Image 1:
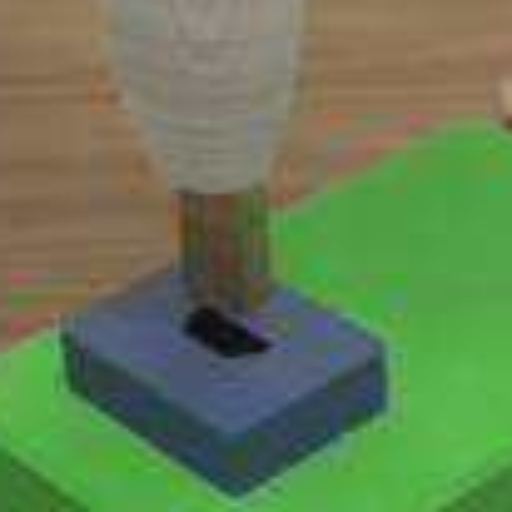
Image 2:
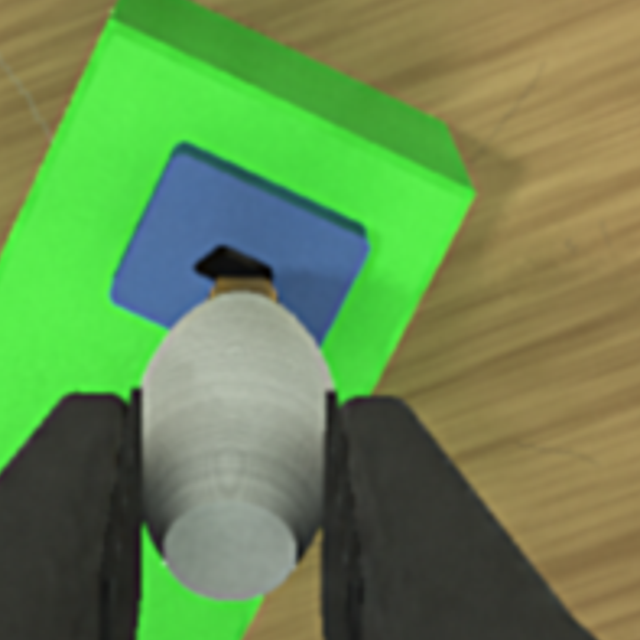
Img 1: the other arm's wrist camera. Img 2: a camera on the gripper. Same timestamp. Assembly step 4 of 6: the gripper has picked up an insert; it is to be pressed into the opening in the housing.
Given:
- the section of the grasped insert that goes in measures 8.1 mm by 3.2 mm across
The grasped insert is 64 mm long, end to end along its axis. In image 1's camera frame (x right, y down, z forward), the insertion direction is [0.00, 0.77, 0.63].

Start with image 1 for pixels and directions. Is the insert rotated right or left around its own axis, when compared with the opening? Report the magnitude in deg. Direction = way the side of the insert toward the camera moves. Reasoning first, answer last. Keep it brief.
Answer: Across its tip, its midline runs from [178, 290] to [265, 308]
Matched to the opening, that would run from [191, 280] to [253, 318]
So it's rolled about 25° right
=> 25° right
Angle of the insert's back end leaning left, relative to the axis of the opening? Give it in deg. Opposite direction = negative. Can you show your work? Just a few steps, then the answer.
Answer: Tip at [222, 299]
20 mm back along its center line: [205, 83]
If it were straight, that would be at [202, 83]
The difference has a component of 2.6 px right
At about 13.01 px/mm, that's 2.6 / 13.01 = 0.2 mm
Its back end leans asin(0.2 / 20) = 1° that way, so its tip points left
=> -1
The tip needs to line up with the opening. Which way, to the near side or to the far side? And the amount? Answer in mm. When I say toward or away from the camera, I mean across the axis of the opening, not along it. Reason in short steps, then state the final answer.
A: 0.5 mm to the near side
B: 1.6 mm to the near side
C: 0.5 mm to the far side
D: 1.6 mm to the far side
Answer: Image 1: tip at [222, 299], opening at [221, 334]
Image 2: tip at [242, 293], opening at [238, 272]
Let g be the gap along the axis, d the offset away from image 1's camera, and s the offset to the right in image 1
s ≈ 0.3 mm
In image 1 it looks 2.9 mm out along the axis: 0.82 g + 0.57 d = 2.9
In image 2 it looks 2.2 mm out along the axis: 0.28 g + 0.85 d + 0.46 s = 2.2
Solving: g = 2.4 mm, d = 1.6 mm
=> B
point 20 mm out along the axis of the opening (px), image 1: [202, 121]
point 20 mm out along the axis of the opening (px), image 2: [237, 331]
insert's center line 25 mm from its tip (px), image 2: [238, 374]
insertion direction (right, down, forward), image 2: [0.01, -0.30, 0.96]
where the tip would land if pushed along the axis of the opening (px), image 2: [243, 286]
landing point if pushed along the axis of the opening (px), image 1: [224, 323]
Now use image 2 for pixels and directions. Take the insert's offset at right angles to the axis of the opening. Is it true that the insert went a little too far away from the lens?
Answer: Yes
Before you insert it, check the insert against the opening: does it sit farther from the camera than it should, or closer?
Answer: Farther
